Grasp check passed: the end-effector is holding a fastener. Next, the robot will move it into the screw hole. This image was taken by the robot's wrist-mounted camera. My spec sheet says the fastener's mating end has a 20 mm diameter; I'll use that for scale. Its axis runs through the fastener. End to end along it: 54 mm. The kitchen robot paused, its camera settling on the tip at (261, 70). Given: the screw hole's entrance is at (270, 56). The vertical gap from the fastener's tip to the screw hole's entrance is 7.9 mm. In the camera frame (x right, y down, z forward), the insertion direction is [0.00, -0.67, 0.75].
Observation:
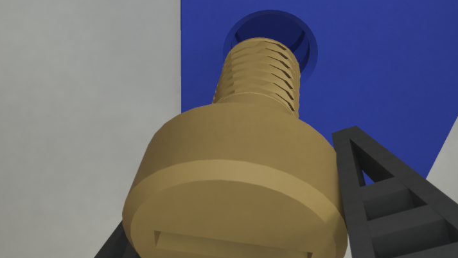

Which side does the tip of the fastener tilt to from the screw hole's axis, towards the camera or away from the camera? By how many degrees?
Towards, 3 degrees
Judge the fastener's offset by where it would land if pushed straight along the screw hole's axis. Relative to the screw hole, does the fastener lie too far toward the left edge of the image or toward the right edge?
It lies too far toward the left edge.
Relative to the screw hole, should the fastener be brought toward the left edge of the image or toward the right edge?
It should be brought toward the right edge.
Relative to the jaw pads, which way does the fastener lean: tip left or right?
Right
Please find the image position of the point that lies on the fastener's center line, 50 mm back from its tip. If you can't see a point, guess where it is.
(236, 229)
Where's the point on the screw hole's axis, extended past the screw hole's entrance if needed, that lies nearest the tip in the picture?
(270, 71)
